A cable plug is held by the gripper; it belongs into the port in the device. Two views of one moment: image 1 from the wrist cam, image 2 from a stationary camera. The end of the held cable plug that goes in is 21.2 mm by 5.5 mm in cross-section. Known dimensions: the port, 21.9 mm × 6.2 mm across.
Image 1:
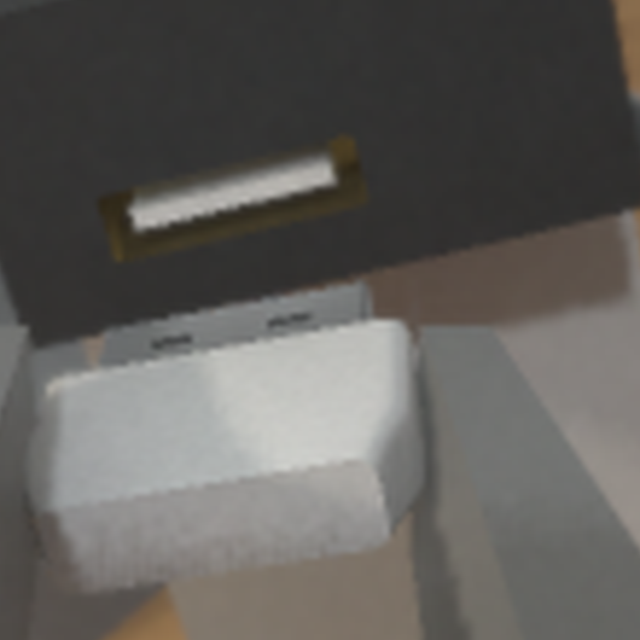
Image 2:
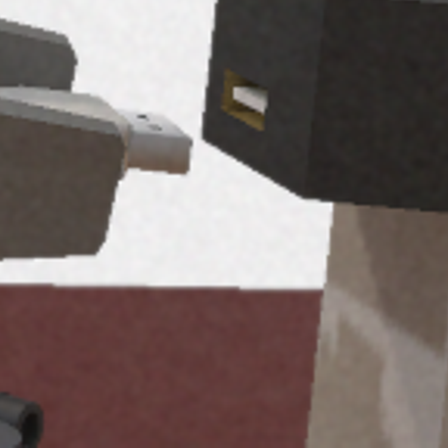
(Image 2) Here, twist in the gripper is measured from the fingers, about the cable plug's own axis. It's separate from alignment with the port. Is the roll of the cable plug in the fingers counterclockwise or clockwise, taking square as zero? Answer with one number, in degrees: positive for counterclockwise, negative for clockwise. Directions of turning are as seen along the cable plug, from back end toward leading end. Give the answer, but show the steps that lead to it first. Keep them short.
Across its leading end, its midline runs from (173, 162) to (178, 125)
Square in the fingers, that would run from (172, 161) to (179, 127)
So it's rolled about 14° counterclockwise
Answer: 14
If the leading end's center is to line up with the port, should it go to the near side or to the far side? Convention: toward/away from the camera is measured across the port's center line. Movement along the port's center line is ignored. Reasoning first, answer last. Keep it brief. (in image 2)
Image 2: leading end at (176, 144), port at (243, 99)
Image 1: leading end at (242, 335), port at (232, 200)
Let g be the gap along the axis, d the offset away from image 2's camera, and s the offset downward in image 2
s ≈ 7.5 mm
In image 2 it looks 9.5 mm out along the axis: 0.96 g + 0.29 d = 9.5
In image 1 it looks 1.6 mm across the axis (right is positive): -0.9 d + 0.44 s = 1.6
Solving: g = 9.3 mm, d = 1.9 mm
Answer: near side
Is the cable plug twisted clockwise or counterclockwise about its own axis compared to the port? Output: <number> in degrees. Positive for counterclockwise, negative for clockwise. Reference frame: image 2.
-2
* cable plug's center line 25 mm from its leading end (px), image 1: (215, 503)
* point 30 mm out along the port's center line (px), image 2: (49, 80)
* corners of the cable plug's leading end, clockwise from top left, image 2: (164, 113), (193, 138), (188, 176), (159, 149)
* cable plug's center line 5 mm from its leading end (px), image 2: (143, 140)
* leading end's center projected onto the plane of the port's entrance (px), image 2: (236, 149)
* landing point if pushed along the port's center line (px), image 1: (245, 285)
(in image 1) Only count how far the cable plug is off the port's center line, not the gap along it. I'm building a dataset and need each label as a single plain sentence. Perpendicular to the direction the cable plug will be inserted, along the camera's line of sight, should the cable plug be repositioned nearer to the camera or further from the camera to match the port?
It should be repositioned nearer to the camera.
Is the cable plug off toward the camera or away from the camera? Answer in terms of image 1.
away from the camera
